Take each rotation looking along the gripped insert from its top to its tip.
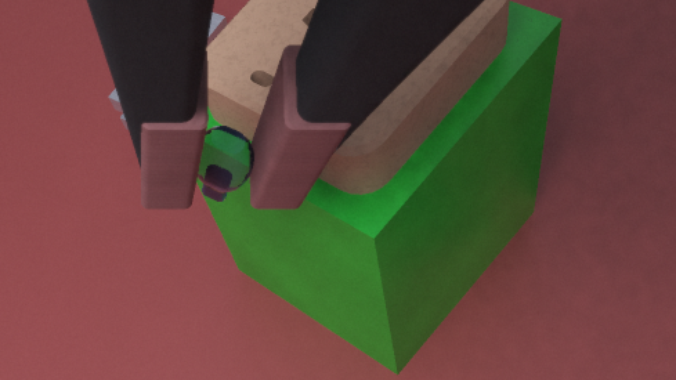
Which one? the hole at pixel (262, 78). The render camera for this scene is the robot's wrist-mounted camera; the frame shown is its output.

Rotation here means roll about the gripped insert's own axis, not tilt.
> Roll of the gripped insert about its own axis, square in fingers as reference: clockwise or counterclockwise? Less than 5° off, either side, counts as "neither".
Clockwise
